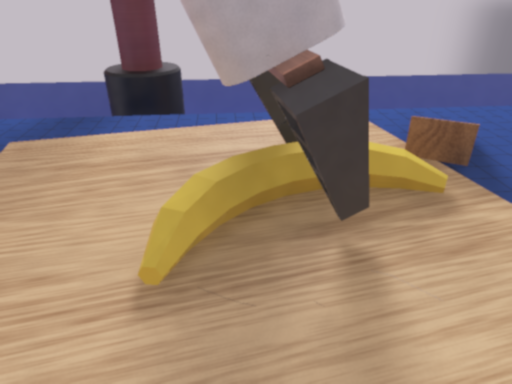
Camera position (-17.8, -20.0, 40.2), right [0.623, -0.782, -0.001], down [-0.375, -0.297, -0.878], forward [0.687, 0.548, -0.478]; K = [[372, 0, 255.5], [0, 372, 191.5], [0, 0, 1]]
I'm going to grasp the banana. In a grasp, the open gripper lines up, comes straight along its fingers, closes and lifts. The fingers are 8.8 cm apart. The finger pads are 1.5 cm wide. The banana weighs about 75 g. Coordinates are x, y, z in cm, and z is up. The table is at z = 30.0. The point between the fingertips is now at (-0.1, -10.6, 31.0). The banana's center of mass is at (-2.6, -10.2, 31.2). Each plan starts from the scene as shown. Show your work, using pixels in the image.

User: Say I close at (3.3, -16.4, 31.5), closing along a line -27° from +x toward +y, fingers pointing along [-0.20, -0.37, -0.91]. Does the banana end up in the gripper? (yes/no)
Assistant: Open fingertips: (379, 182) and (497, 155)
Their height above the table: 1.5 cm
Way in: clear.
The fingers overlap it by 0.5 cm from their tips.
They only catch its edge, so the first finger pushes it aside.
Answer: no

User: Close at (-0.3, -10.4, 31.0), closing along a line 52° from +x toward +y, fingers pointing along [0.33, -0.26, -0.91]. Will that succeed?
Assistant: Open fingertips: (291, 142) and (347, 207)
Their height above the table: 1.0 cm
Way in: clear.
The fingers overlap it by 2.0 cm from their tips.
Width at the pads: 3.0 cm
Once gripped, the pads press on it head-on.
Weight: about 75 g
Center of mass: (289, 179)
The pads can hold that.
Answer: Yes

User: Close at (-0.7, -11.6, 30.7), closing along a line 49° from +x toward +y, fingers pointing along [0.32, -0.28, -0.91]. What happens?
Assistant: Open fingertips: (305, 152) and (364, 225)
Their height above the table: 0.7 cm
Way in: clear.
The fingers overlap it by 2.3 cm from their tips.
Width at the pads: 2.9 cm
Once gripped, the pads press on it about 5° from head-on.
Weight: about 75 g
Center of mass: (289, 179)
The pads can hold that.
Answer: It's held firmly, and lifts cleanly.
